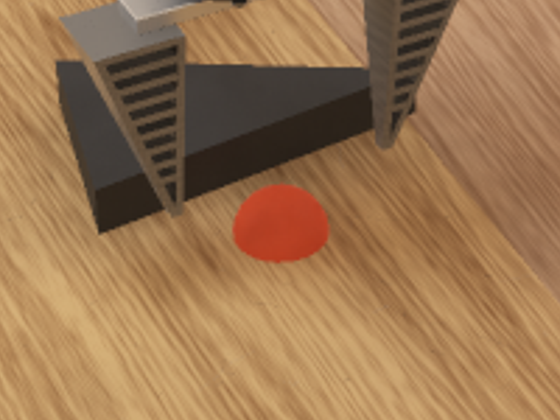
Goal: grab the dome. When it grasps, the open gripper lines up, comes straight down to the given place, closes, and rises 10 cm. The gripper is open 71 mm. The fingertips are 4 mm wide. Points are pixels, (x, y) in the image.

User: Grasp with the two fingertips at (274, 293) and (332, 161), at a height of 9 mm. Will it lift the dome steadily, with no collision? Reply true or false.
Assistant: false
